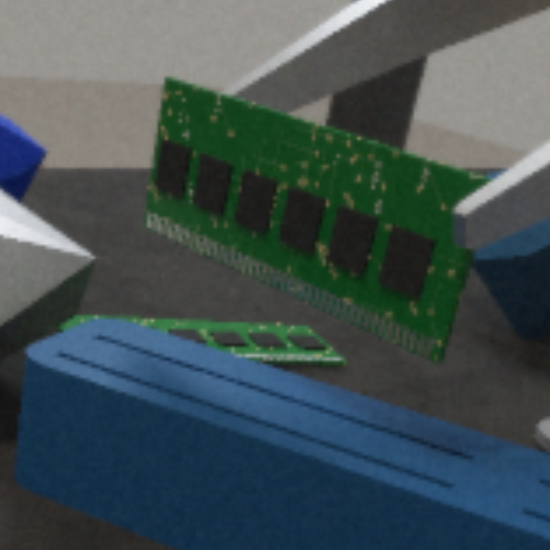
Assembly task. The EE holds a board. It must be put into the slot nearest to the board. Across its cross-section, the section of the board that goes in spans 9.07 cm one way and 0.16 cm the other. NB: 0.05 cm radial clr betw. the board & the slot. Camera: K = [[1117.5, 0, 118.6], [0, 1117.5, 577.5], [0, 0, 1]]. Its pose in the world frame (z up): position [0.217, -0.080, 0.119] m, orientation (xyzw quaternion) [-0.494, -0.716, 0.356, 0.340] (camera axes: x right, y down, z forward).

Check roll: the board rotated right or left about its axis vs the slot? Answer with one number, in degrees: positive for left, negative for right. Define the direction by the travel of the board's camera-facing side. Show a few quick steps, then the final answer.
Across its leading end, its midline runs from (151, 229) to (430, 359)
Matched to the slot, that would run from (102, 237) to (470, 343)
So it's rolled about 23° left
So: 23
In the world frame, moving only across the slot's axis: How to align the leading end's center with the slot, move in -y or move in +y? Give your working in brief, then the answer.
Move right ≈ 4.4 mm, along [-0.10, 1.00, 0.00]
Move away from the camera ≈ -3.6 mm, along [-1.00, -0.10, 0.00]
y: 4.4 × 1.0 + -3.6 × -0.1 = 4.8 mm
So: +y
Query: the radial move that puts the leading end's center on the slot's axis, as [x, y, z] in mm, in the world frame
[3.1, 4.7, 0.0]
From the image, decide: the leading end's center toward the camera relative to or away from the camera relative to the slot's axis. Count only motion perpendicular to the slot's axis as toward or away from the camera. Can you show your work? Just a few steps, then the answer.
Leading end at (274, 287), slot at (272, 393)
Gap along the axis ≈ 22.3 mm
Pushed straight in, it lands at (254, 384)
Its miss has a component of 5.6 px away from the camera
Scale that way ≈ 1.58 px/mm
Offset = 5.6 / 1.58 = 3.5 mm
So: Away
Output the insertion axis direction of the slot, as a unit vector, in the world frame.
[0.00, 0.00, -1.00]
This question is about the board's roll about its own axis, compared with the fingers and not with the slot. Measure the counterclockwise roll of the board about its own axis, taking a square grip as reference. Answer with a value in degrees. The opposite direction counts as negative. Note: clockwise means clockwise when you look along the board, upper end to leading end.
6
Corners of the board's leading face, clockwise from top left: (148, 229), (153, 229), (433, 358), (427, 359)
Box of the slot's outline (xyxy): [98, 336, 468, 458]
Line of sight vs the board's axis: 75°
